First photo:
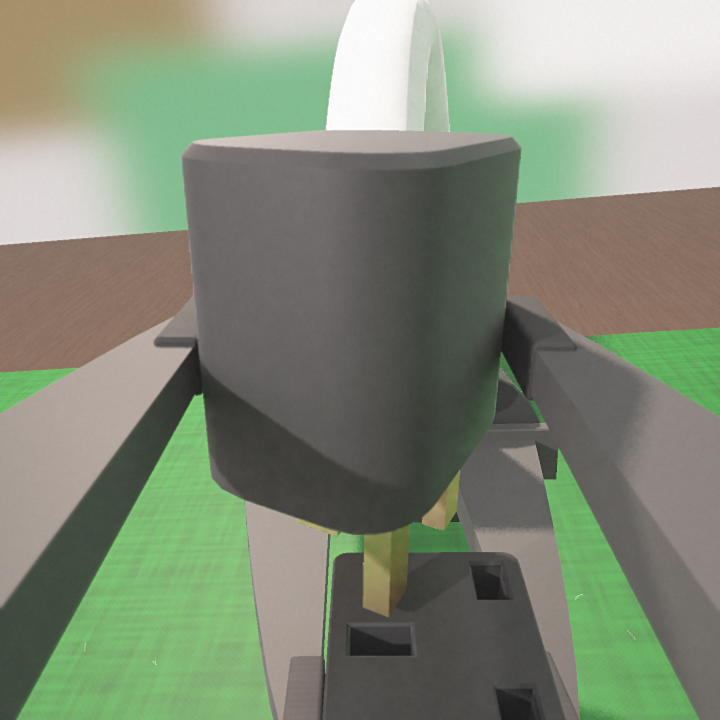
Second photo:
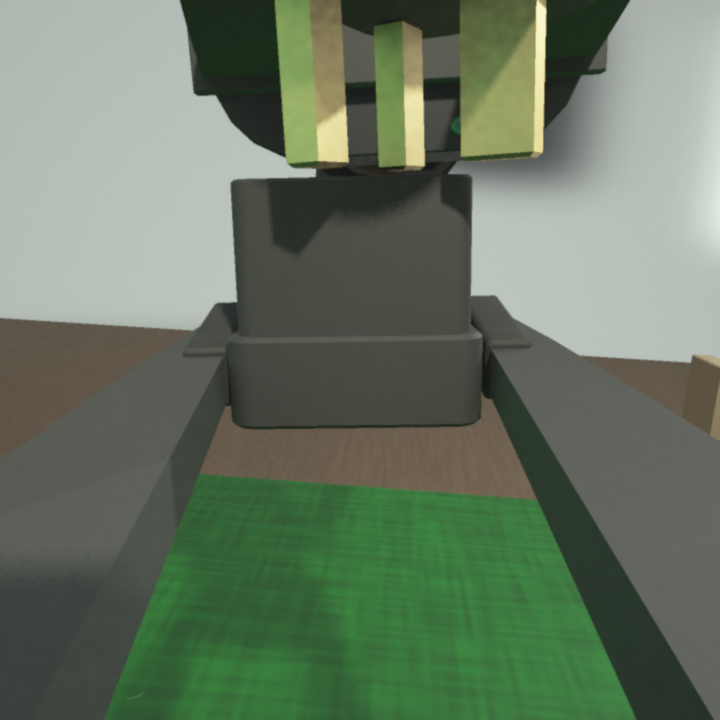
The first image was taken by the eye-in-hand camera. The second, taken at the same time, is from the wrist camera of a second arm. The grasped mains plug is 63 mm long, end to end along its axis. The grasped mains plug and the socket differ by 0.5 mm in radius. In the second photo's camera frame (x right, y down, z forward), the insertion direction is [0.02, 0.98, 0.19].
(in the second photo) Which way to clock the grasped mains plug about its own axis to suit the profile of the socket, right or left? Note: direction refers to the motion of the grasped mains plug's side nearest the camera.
right
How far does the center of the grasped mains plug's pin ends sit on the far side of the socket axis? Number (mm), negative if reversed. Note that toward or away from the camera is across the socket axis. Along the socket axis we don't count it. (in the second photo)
-19.1
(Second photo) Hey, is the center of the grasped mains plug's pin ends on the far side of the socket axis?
no
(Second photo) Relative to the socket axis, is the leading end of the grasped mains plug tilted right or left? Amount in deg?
1° right
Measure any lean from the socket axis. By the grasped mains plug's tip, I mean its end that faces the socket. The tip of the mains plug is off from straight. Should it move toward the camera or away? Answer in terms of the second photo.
toward
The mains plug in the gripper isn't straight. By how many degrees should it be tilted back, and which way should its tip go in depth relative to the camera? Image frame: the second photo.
3°, tip toward the camera
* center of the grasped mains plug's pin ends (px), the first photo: (361, 538)
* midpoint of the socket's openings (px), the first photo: (434, 638)
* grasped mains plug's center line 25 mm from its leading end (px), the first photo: (363, 403)
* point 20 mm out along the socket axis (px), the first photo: (440, 524)
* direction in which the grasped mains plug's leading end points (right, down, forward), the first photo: [-0.01, 0.92, 0.38]
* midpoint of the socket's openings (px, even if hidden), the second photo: (354, 186)
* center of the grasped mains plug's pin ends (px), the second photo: (437, 164)
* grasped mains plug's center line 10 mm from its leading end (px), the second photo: (436, 71)
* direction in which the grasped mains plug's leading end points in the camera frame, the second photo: [0.05, 0.97, 0.24]
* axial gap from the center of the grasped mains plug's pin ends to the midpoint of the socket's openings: 0.9 mm
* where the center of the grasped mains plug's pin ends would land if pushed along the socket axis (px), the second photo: (437, 172)
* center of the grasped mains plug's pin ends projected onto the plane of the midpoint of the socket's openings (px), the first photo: (361, 542)
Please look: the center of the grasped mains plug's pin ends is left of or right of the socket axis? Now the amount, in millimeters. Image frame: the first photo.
11.2 mm left
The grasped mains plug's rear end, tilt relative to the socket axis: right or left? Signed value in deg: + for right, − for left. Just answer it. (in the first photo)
1
